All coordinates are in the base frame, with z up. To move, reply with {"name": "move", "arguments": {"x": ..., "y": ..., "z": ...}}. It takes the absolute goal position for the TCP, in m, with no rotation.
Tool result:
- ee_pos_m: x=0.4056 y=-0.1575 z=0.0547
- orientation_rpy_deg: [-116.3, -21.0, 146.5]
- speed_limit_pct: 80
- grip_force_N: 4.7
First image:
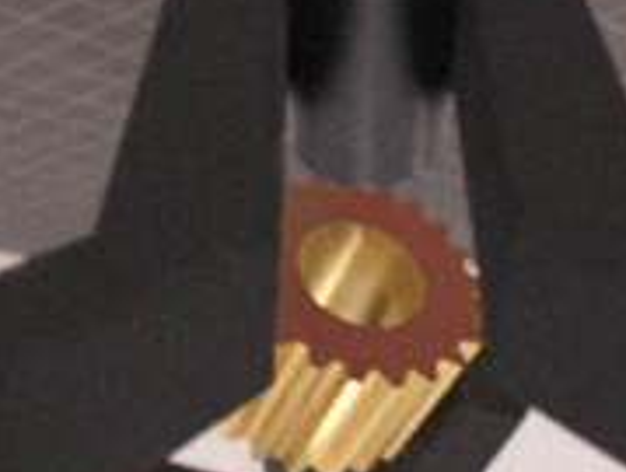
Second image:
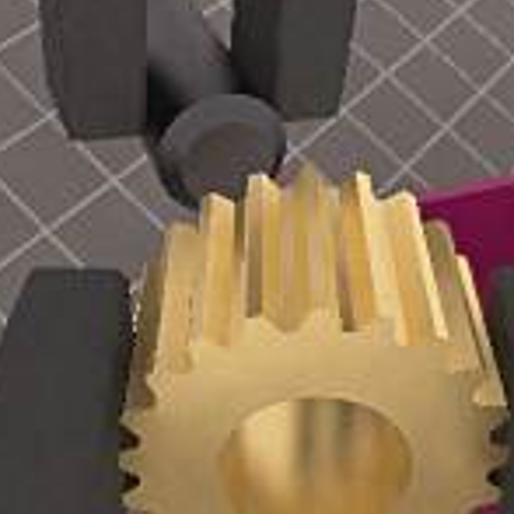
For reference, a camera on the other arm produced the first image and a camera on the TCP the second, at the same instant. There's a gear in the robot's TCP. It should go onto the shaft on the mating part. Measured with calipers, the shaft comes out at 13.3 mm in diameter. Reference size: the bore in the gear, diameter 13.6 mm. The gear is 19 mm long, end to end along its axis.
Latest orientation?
[-116.3, -21.0, 146.5]
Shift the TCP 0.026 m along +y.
{"name": "move", "arguments": {"x": 0.4056, "y": -0.1315, "z": 0.0547}}
